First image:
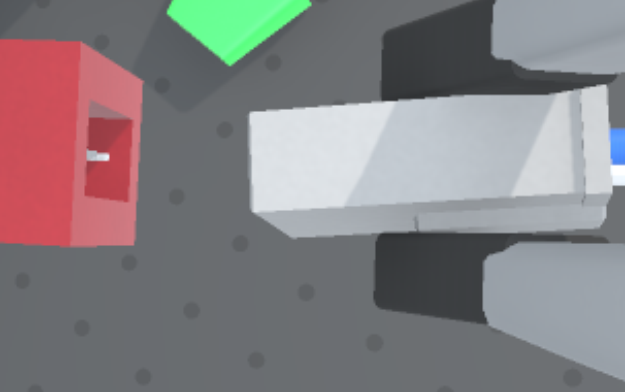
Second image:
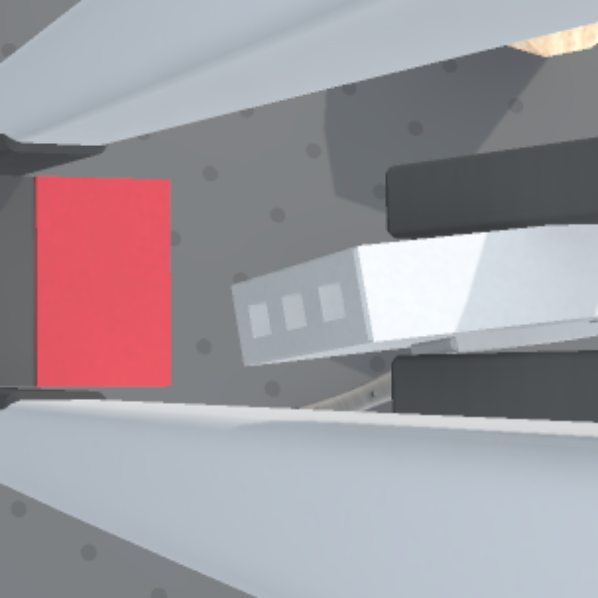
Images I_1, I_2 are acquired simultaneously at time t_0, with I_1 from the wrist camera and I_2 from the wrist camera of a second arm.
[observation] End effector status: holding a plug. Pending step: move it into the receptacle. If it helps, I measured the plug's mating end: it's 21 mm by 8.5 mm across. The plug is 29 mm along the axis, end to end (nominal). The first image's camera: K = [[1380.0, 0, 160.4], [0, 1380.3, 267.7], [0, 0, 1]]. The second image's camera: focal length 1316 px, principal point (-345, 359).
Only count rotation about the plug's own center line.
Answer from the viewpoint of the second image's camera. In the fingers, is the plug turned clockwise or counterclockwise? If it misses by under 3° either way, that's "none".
Counterclockwise
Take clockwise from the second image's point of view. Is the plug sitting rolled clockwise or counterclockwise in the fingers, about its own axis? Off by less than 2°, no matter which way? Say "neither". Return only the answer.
Counterclockwise
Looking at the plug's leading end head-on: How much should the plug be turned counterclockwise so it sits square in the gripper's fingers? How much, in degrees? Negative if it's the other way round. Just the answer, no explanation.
-5
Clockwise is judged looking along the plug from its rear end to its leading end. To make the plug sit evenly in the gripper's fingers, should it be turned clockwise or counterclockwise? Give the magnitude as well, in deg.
5° counterclockwise
